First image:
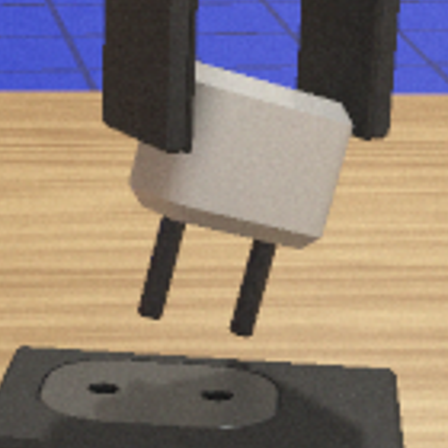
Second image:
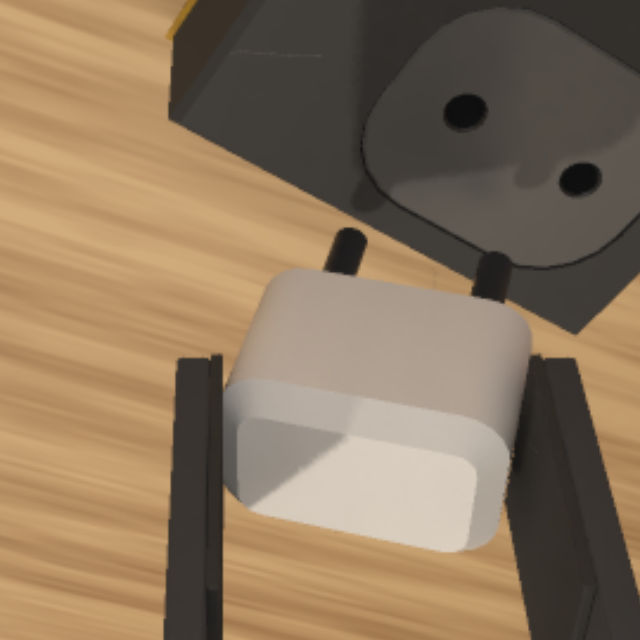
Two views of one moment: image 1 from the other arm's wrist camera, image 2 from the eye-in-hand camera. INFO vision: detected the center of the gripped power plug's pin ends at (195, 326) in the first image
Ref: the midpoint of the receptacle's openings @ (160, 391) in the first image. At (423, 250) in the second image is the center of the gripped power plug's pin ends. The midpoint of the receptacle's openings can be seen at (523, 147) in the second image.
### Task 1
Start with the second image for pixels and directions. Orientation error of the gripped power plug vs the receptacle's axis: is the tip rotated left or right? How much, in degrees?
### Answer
16° right
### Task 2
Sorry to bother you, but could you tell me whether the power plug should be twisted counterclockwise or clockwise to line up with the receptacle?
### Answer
Clockwise
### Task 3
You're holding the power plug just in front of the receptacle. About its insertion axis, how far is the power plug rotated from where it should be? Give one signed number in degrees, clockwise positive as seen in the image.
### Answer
-32°
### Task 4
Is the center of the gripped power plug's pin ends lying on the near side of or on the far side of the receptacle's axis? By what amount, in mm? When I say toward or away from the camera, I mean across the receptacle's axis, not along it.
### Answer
7.5 mm to the far side
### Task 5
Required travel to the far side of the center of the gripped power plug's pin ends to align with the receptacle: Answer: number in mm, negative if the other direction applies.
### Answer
-7.5
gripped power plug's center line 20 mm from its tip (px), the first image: (225, 213)
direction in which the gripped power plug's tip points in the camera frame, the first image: [-0.27, 0.93, 0.25]
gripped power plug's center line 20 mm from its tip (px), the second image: (393, 350)
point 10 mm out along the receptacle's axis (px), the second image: (535, 191)
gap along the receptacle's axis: 6.7 mm
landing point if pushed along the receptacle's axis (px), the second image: (418, 220)
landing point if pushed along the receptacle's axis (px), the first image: (193, 363)
